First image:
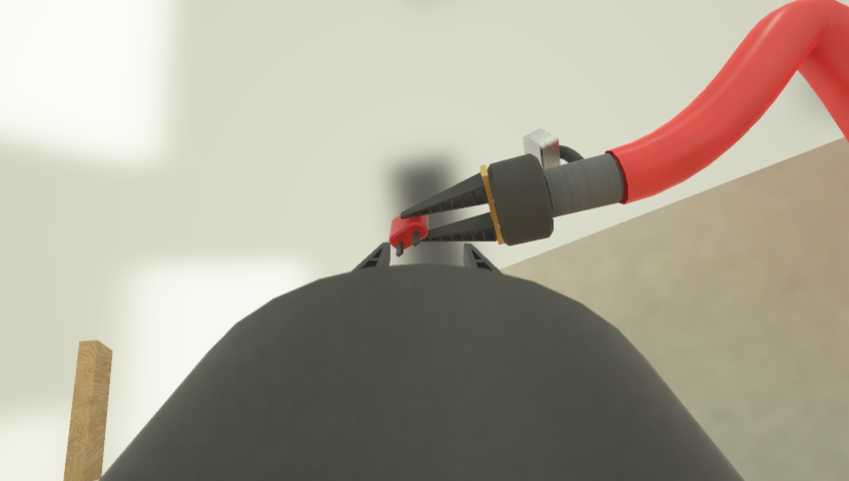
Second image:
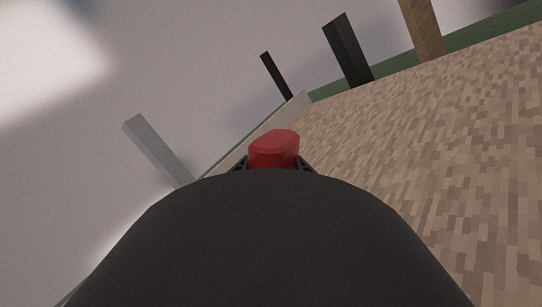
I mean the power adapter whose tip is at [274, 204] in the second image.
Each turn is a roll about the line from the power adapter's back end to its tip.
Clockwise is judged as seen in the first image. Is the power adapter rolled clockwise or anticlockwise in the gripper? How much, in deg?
24° anticlockwise

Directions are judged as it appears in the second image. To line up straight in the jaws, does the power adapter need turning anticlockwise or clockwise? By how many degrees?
24° anticlockwise

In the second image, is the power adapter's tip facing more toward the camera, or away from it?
Away
